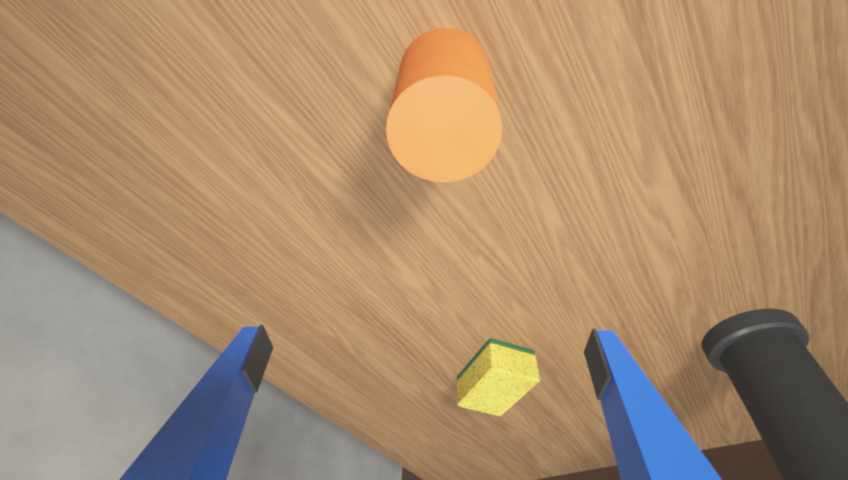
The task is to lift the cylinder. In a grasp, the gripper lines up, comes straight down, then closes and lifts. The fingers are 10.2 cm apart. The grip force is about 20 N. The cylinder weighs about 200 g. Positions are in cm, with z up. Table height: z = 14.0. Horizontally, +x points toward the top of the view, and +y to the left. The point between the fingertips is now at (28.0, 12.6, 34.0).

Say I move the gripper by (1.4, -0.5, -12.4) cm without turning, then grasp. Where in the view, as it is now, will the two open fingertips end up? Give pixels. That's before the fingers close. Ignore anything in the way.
(345, 123) and (542, 121)

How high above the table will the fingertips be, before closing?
7.6 cm

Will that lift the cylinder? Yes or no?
Yes

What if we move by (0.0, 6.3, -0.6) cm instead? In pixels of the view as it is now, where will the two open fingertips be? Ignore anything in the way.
(92, 315) and (389, 318)

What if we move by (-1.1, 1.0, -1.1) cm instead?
(259, 329) and (544, 332)

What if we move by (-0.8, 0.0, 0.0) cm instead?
(274, 349) and (581, 353)

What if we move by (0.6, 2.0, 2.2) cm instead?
(170, 385) and (539, 392)
